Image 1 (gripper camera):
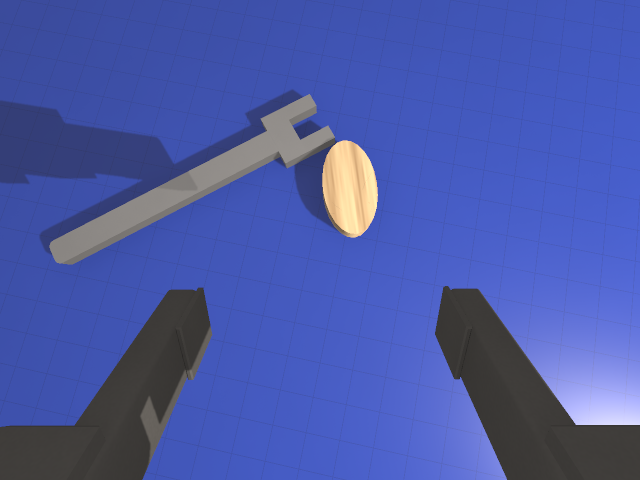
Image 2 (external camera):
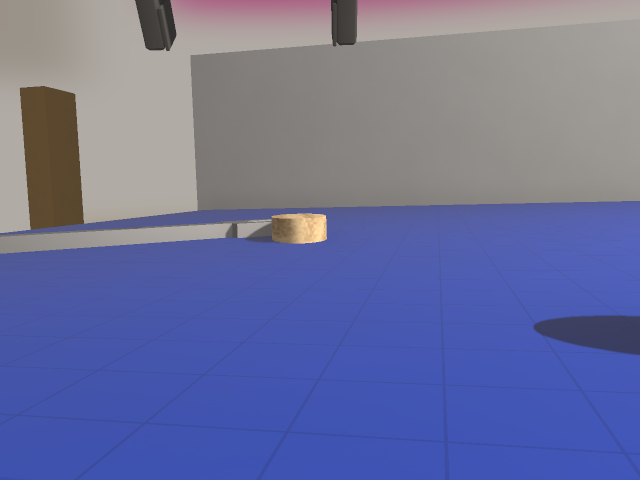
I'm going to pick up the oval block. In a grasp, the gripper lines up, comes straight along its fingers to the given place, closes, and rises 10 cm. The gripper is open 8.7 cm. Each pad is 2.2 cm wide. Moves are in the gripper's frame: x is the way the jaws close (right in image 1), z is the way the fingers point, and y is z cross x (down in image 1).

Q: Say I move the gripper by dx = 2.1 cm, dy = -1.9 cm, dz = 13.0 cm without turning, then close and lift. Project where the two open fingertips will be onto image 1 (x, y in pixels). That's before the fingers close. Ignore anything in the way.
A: (290, 170) and (415, 169)

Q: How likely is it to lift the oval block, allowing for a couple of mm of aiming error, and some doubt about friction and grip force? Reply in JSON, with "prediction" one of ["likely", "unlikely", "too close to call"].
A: {"prediction": "too close to call"}

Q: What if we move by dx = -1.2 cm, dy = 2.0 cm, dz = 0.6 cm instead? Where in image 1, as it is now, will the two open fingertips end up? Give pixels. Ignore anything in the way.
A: (190, 341) and (398, 340)

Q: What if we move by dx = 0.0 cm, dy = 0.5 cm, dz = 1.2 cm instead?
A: (218, 302) and (427, 301)

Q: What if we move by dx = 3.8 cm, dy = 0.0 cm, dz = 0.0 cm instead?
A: (307, 310) and (539, 310)

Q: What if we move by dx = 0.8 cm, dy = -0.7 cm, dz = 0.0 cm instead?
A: (226, 297) and (462, 296)

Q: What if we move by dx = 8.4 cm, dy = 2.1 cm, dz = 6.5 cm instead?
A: (393, 268) and (545, 267)

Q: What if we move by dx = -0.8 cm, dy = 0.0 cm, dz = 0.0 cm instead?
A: (186, 311) and (416, 310)

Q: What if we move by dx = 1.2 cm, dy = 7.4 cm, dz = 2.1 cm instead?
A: (263, 398) and (428, 398)

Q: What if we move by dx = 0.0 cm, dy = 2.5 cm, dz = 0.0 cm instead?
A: (217, 359) and (429, 359)
